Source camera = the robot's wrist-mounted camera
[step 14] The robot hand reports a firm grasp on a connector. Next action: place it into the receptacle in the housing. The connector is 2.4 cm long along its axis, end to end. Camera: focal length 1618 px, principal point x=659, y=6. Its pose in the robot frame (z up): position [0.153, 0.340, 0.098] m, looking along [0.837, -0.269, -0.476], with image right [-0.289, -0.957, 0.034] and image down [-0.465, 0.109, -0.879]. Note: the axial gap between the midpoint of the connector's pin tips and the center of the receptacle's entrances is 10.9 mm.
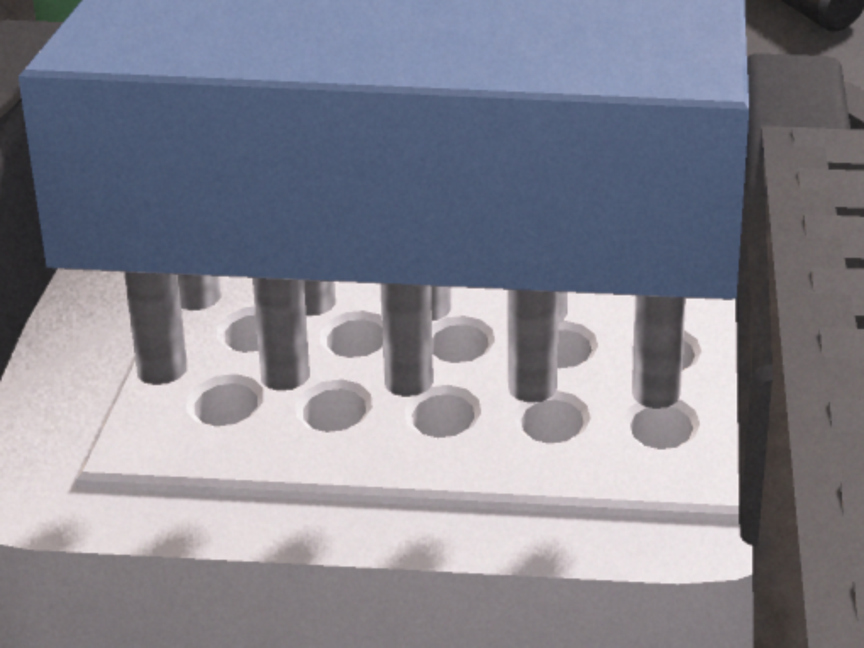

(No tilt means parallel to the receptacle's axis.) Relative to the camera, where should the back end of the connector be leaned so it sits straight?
Toward the camera

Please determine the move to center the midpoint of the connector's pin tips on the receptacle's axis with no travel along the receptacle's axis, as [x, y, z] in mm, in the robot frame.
[8.9, -3.5, 0.0]

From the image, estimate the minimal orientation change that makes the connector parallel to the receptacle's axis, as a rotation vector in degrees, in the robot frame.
[-1, -3, 0]

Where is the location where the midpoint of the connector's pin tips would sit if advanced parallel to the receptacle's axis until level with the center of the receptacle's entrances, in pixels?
x=424, y=465

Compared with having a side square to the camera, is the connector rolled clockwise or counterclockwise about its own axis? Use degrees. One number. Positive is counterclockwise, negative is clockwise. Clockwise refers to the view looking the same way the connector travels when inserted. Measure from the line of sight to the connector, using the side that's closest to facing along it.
-10

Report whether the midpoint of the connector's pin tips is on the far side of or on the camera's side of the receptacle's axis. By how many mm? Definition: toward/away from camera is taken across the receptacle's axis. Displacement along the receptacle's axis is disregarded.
Camera's side, 9.3 mm

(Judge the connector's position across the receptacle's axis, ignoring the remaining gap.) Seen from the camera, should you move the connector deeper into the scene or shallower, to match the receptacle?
Deeper

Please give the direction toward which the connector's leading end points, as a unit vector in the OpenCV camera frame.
[-0.04, 0.90, 0.42]

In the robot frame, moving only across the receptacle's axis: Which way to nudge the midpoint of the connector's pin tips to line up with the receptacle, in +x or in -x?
+x

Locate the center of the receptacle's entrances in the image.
x=451, y=373

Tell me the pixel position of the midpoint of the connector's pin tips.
x=419, y=343

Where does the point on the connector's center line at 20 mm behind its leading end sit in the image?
x=410, y=77

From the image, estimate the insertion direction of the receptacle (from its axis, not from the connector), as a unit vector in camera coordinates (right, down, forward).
[-0.03, 0.88, 0.48]
